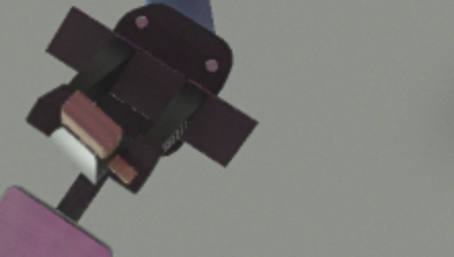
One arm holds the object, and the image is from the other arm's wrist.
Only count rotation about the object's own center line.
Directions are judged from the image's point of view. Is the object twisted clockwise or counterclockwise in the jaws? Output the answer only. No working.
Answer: Clockwise
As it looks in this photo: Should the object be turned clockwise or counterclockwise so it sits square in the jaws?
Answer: Counterclockwise
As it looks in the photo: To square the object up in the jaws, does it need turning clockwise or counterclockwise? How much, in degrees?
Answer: Counterclockwise, 9 degrees
